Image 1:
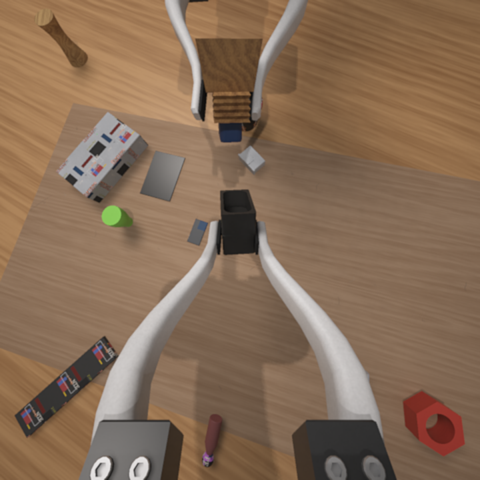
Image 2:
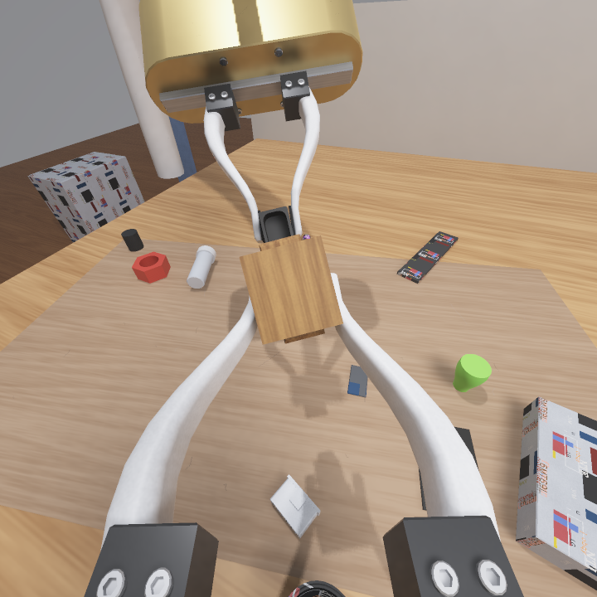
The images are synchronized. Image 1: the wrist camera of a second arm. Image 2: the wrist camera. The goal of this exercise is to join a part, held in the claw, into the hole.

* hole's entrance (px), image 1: (236, 200)
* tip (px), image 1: (229, 138)
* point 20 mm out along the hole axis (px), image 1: (235, 161)
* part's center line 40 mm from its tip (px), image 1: (227, 49)
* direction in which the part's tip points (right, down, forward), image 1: [0.01, 0.84, 0.54]
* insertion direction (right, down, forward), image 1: [0.01, 0.84, 0.54]
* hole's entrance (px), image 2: (278, 235)
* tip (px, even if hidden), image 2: (292, 288)
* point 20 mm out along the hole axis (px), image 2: (276, 229)
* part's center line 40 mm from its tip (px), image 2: (291, 290)
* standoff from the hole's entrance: 25.5 mm
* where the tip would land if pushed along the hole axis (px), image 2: (292, 287)
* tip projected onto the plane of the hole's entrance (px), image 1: (231, 181)
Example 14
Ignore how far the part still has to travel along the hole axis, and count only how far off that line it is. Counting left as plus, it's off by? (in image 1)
2.7 mm
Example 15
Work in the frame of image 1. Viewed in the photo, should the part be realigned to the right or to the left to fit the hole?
Right
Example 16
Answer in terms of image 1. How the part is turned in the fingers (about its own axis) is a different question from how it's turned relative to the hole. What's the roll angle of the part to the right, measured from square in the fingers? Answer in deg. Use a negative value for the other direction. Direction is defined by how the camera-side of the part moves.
13
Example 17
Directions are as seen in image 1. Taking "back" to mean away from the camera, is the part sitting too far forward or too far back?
too far back
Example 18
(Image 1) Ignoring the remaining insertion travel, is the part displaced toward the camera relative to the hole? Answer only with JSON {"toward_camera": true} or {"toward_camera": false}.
{"toward_camera": false}
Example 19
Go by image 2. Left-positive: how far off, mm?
-8.1 mm
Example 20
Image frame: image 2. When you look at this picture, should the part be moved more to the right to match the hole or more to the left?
left
